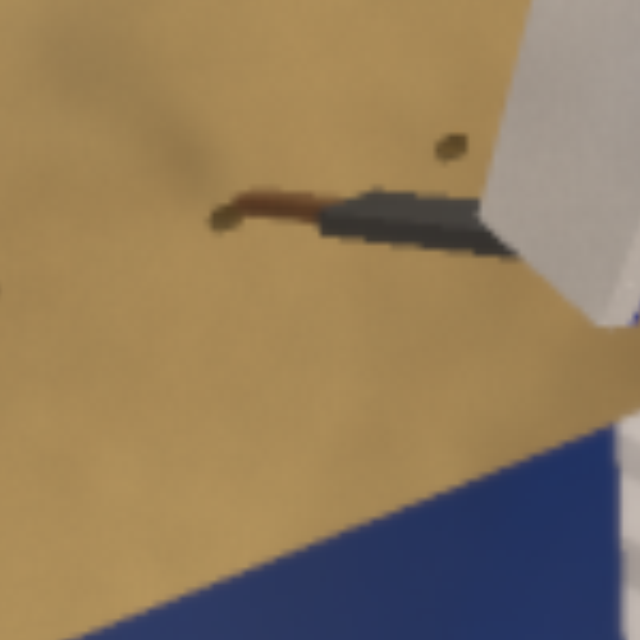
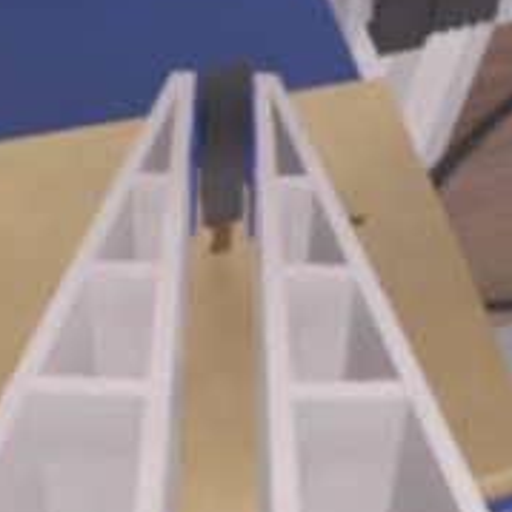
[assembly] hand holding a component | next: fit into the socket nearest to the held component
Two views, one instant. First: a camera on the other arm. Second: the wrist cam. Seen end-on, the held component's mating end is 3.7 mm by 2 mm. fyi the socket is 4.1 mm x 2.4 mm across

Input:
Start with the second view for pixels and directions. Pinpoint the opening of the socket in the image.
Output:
(218, 247)

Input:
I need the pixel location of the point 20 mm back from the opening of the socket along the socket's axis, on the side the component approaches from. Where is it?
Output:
(221, 186)

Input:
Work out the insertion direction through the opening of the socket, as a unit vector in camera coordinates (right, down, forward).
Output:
[-0.03, 0.64, 0.77]

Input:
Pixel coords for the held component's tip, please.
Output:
(221, 249)

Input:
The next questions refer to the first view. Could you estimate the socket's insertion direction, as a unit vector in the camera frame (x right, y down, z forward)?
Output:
[-0.63, -0.13, 0.77]

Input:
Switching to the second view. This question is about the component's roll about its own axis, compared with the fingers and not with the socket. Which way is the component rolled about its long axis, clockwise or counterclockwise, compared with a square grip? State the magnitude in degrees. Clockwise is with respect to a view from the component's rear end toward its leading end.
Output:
Hard to tell from this view: somewhere between 12 deg clockwise and 25 deg counterclockwise. A closer look or another angle would help.

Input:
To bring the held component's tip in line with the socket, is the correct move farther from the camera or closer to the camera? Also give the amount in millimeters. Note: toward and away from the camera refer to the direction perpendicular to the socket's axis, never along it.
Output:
farther, 2.1 mm

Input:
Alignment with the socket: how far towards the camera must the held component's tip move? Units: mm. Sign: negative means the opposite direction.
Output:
-2.1

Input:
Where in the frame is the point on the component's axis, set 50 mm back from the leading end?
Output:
(224, 105)

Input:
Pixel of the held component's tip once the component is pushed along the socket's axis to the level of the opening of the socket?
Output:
(221, 257)

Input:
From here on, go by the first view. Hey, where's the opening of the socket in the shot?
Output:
(227, 217)

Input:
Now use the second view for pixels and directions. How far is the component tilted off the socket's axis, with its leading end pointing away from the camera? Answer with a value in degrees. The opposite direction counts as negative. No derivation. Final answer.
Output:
+8

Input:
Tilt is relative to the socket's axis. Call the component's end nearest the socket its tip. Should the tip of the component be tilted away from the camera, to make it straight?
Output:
No

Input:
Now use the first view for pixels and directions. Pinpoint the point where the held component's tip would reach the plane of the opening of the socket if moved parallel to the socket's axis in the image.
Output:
(225, 194)

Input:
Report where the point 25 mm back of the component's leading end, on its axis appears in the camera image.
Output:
(448, 223)

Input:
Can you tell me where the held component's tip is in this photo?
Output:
(247, 201)

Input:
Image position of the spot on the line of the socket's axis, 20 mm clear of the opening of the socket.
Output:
(377, 267)

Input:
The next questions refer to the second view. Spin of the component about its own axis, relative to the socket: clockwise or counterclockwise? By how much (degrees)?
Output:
Can't tell exactly from this view: somewhere between 26 deg clockwise and 10 deg counterclockwise. I'd look again from closer, or from another side.

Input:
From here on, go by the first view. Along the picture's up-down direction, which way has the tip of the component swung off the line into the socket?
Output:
Downward

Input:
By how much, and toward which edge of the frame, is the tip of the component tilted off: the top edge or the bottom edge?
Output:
8° toward the bottom edge

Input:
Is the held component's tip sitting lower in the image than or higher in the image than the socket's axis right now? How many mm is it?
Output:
higher, 1.9 mm

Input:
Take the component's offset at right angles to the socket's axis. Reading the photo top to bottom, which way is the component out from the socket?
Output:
Toward the top
